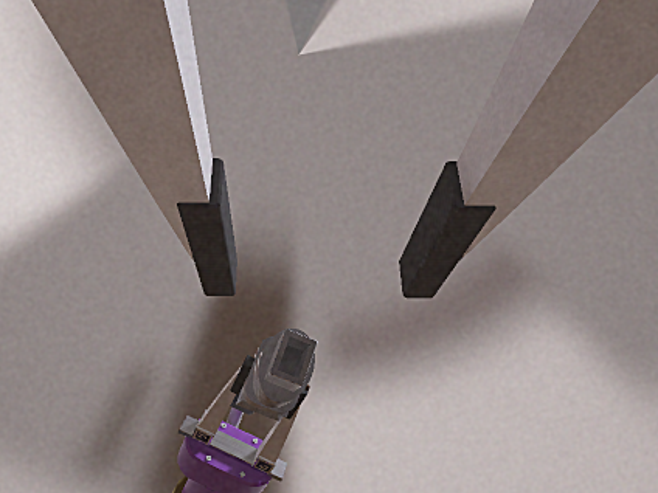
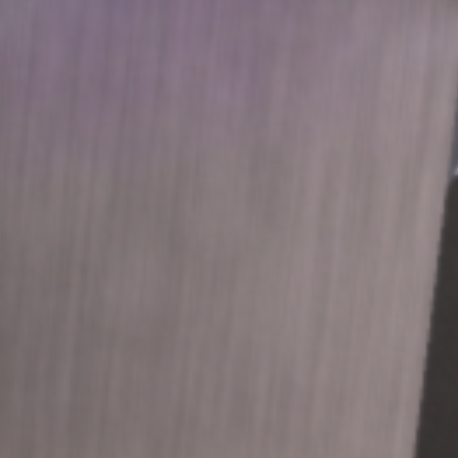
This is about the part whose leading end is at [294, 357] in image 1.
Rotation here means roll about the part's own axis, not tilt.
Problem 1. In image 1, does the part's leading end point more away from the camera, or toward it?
toward
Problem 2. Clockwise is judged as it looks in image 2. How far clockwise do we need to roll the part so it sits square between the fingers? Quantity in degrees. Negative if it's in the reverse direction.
-4.4
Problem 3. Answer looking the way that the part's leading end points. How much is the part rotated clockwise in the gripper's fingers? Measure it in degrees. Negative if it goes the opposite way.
4.4
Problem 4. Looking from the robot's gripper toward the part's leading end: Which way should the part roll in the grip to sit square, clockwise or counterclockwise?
counterclockwise
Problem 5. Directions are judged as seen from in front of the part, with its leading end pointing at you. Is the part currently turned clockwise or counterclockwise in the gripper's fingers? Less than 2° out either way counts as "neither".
counterclockwise
